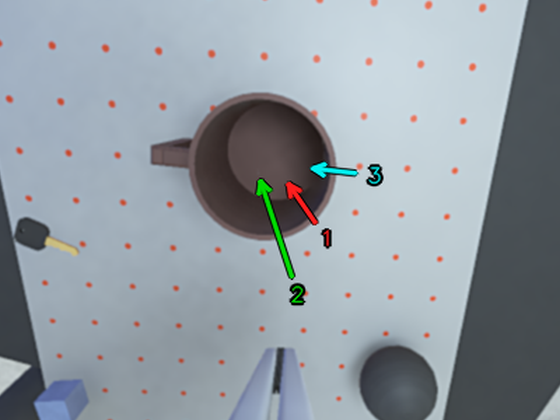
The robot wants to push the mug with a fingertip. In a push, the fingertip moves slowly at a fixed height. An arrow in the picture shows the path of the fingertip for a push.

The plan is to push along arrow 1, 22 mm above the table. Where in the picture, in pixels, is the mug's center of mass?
(263, 157)

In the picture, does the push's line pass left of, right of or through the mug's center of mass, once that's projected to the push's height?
Through it

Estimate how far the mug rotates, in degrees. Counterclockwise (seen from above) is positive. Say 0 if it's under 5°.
0
